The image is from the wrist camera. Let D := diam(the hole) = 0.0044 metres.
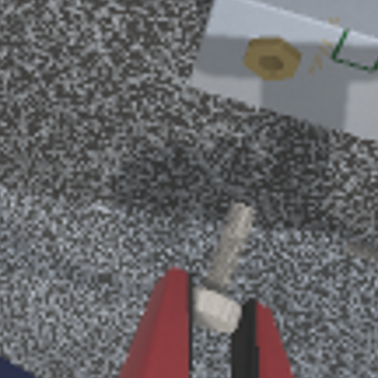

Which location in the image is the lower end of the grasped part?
[244, 209]

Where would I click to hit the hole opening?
[270, 63]

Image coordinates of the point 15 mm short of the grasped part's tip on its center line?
[211, 298]

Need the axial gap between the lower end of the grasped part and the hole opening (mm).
29.0 mm

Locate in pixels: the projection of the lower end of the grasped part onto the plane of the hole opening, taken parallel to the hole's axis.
[278, 63]

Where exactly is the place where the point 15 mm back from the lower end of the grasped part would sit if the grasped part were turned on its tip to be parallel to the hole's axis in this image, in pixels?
[222, 299]

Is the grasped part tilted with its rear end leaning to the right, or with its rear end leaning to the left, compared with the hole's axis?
Left

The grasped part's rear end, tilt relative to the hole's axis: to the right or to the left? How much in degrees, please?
Left, 6°

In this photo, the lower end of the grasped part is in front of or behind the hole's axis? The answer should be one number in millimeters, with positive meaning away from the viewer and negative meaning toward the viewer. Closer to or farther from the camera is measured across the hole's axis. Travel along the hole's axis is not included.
-0.4

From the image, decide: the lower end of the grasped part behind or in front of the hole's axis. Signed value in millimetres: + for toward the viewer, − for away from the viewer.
0.4
